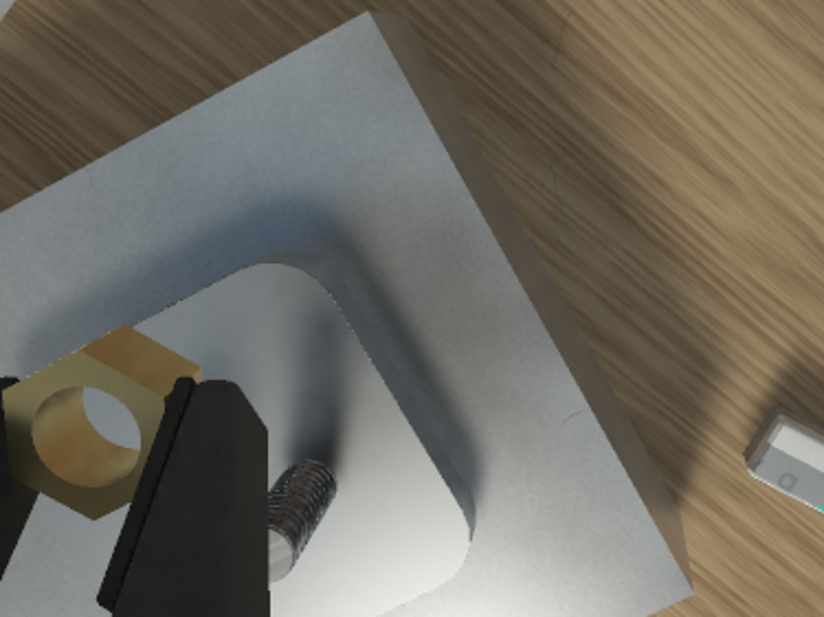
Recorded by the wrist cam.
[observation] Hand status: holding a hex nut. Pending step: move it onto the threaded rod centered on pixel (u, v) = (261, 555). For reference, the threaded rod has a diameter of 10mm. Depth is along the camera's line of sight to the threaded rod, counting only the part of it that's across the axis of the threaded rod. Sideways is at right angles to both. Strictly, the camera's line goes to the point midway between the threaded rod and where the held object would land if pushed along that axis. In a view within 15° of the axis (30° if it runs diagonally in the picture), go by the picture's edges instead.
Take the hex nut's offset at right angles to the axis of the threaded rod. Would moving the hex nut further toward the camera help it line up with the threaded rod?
No
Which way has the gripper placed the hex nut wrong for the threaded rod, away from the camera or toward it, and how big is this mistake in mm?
Toward the camera, 25.1 mm.
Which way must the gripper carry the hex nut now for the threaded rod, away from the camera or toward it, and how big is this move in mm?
Away from the camera, 25.1 mm.
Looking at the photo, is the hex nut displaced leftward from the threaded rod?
Yes
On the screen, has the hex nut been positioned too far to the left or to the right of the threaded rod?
It has been positioned too far to the left.
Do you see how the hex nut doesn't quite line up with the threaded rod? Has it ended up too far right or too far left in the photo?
It's ended up too far left.
